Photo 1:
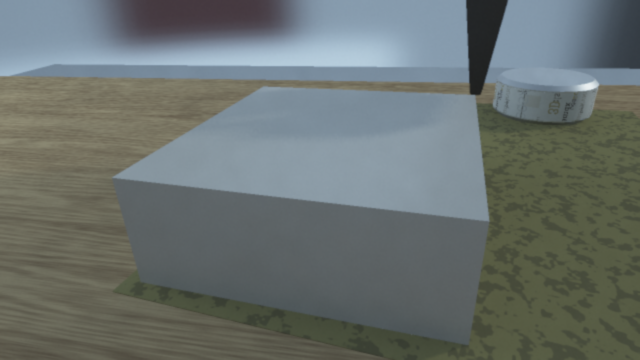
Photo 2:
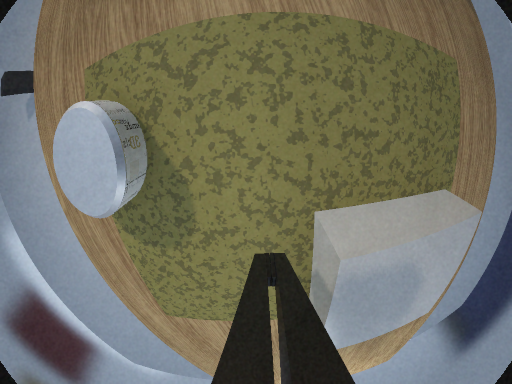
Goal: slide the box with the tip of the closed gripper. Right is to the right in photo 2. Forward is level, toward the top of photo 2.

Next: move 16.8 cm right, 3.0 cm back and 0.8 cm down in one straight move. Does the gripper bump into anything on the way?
Yes.
